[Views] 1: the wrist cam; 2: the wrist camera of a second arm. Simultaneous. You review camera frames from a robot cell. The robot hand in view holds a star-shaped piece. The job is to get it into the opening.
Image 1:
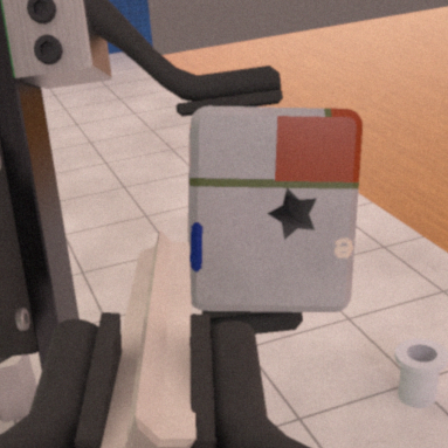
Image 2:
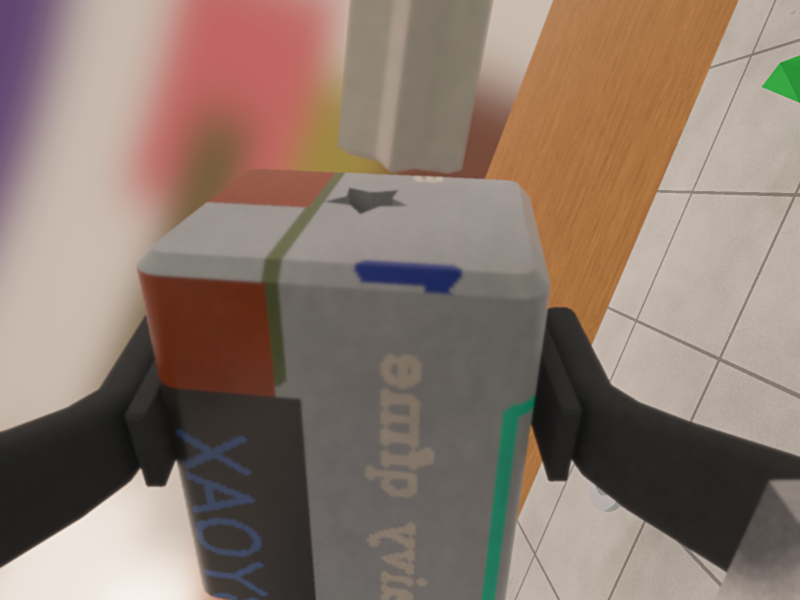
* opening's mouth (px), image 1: x=294, y=214
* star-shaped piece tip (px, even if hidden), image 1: x=166, y=254
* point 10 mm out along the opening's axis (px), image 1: x=302, y=218
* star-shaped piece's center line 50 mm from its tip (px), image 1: x=157, y=360
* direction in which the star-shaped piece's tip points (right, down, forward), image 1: [-0.02, -0.34, 0.94]
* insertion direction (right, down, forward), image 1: [-0.01, -0.23, 0.97]
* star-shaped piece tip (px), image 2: x=401, y=159
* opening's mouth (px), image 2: x=368, y=199
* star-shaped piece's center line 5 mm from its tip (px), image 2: x=411, y=92
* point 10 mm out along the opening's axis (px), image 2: x=367, y=117
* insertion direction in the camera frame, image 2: [-0.01, 0.89, 0.46]
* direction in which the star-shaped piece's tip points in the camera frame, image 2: [-0.14, 0.88, 0.46]
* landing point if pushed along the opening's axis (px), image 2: x=399, y=295
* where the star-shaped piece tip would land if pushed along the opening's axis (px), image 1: x=167, y=246

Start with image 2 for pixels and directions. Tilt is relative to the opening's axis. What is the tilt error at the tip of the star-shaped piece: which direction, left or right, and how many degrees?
Left, 6.9°

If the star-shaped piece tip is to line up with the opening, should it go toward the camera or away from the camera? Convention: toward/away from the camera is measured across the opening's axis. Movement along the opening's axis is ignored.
away

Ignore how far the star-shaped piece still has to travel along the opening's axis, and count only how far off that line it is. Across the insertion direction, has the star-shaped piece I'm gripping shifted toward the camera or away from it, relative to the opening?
It has shifted toward the camera.

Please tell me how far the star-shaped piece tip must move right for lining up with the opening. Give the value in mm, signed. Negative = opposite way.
-3.2

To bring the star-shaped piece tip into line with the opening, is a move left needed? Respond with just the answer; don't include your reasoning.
yes

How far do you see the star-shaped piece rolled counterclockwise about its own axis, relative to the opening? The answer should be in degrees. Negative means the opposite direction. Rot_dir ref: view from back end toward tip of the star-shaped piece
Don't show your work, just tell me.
-4.8
